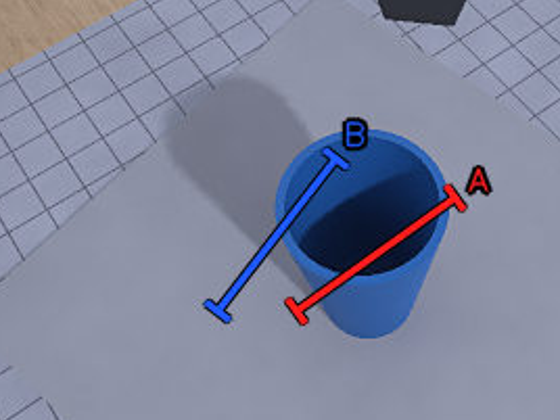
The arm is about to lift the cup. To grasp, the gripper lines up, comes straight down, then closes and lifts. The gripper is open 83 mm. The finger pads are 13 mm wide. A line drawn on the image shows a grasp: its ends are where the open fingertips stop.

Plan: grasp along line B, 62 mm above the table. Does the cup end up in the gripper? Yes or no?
No
